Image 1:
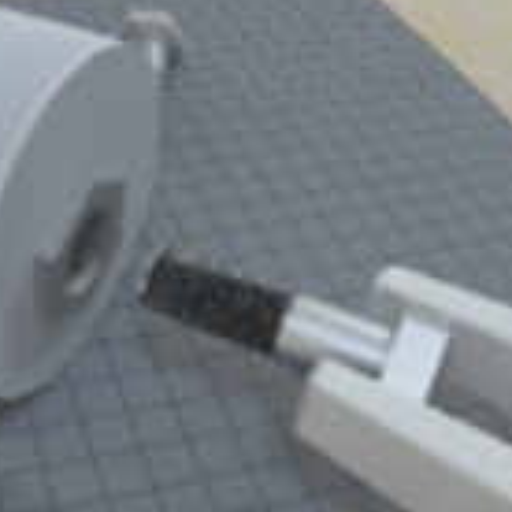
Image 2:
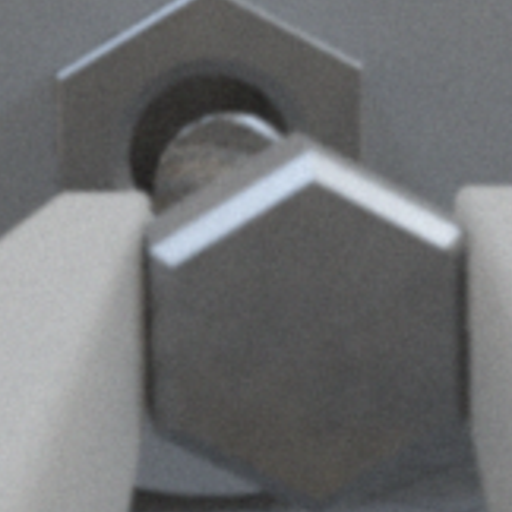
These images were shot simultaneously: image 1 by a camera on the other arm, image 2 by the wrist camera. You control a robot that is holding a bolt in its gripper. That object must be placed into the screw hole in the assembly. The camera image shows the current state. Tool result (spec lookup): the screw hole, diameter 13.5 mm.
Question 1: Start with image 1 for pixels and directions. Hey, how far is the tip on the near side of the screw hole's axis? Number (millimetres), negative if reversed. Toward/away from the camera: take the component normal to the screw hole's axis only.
0
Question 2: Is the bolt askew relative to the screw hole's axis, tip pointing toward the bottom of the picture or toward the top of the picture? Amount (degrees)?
0 degrees
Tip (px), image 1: [152, 274]
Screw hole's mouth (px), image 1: [90, 249]
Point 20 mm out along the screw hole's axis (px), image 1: [198, 292]
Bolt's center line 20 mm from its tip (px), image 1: [264, 318]
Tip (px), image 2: [230, 187]
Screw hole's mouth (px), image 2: [212, 159]
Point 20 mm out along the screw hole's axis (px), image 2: [238, 205]
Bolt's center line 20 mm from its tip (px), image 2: [259, 239]
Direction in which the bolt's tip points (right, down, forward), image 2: [-0.10, -0.12, 0.99]
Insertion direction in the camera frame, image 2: [-0.10, -0.12, 0.99]
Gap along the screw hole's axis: 12 mm
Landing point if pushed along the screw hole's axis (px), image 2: [215, 161]
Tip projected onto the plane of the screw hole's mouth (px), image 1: [91, 250]
